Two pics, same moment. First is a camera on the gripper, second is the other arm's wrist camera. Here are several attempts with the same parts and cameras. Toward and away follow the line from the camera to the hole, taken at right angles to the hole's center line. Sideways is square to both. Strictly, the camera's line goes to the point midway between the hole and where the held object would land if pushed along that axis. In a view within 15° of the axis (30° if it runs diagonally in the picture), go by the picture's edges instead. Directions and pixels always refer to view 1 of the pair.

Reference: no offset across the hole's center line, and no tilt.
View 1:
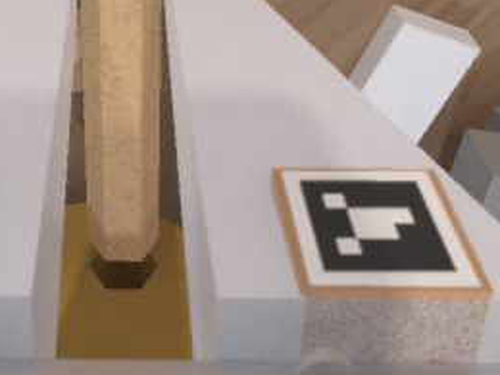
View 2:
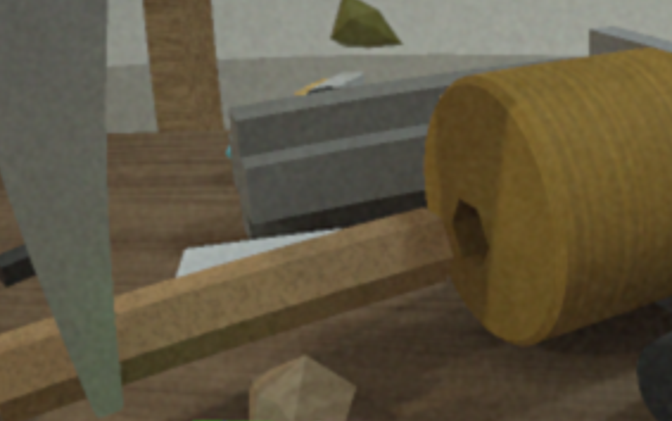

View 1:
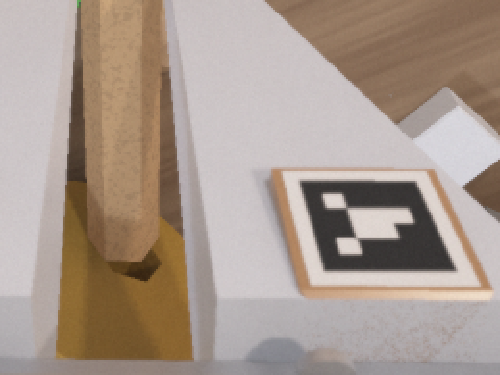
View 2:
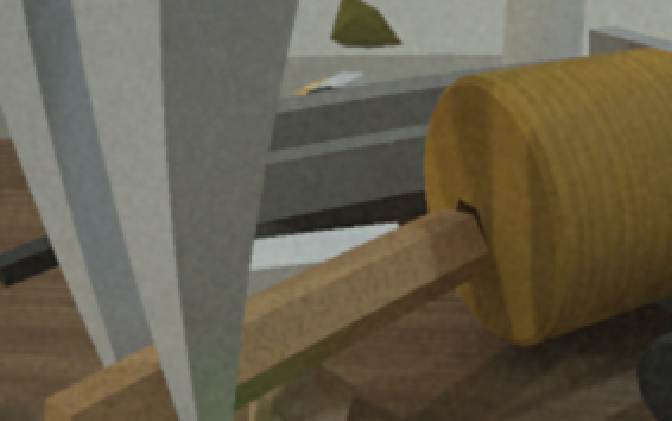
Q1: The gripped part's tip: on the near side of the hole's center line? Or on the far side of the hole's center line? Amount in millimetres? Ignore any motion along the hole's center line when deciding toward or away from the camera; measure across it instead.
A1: 1.4 mm to the near side

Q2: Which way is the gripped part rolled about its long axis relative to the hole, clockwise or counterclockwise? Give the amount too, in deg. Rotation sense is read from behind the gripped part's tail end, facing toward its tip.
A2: 0 degrees

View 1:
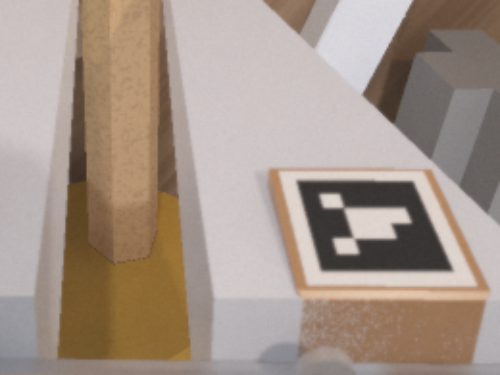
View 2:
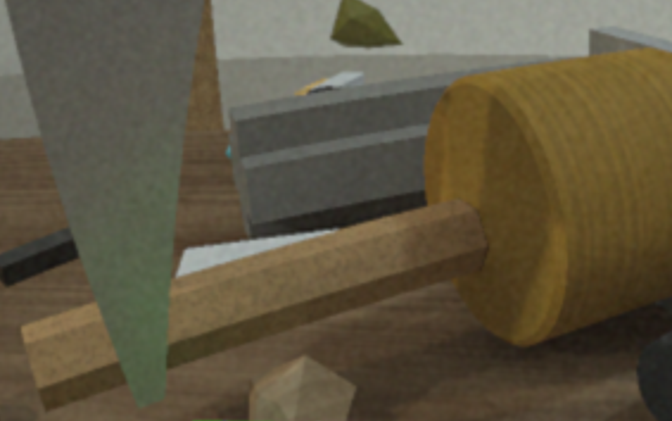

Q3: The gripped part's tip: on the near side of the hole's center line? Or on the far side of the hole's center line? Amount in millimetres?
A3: 0.1 mm to the near side

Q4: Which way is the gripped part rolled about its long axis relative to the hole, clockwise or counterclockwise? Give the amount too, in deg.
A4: 0 degrees
